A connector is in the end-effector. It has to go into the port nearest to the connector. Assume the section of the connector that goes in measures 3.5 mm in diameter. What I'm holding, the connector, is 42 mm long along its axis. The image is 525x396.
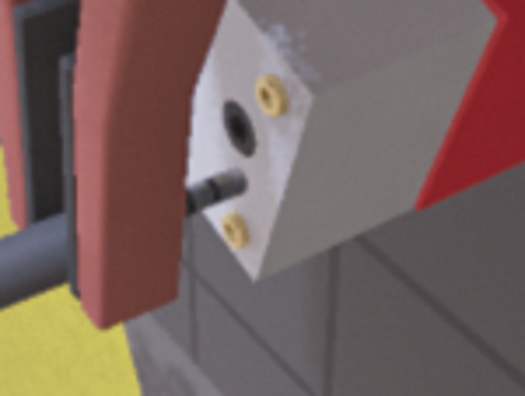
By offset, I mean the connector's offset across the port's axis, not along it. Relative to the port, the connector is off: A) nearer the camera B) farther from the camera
A

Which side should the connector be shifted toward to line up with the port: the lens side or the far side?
the far side

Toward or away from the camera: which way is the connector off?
Toward the camera

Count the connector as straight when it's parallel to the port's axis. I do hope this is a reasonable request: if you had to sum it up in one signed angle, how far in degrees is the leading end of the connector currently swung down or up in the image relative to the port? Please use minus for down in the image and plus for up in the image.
-1.8°

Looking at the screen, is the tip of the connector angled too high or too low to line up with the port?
Too low

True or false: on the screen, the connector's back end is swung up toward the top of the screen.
True

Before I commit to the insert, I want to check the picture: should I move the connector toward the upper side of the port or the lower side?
Move it toward the upper side in the picture.

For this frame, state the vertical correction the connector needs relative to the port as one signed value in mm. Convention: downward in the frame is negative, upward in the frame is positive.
+5.8 mm

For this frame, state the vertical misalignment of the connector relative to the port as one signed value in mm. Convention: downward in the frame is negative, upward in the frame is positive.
-5.8 mm
